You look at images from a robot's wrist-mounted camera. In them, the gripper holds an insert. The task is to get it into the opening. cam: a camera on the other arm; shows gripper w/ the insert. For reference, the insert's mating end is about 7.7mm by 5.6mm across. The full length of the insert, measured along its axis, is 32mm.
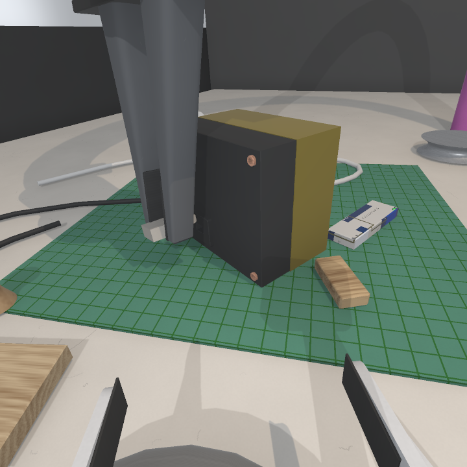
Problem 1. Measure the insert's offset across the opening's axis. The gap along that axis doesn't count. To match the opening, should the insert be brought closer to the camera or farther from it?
Farther

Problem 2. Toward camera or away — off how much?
5 mm toward the camera.

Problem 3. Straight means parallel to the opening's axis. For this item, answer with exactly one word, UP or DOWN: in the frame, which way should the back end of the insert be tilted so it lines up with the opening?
DOWN

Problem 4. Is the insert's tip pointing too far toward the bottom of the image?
Yes

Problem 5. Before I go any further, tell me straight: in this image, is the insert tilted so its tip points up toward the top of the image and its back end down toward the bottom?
No

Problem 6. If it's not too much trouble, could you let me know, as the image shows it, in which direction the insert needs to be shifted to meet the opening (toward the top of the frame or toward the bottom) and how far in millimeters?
Toward the bottom of the frame, 8 mm

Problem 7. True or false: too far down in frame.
False
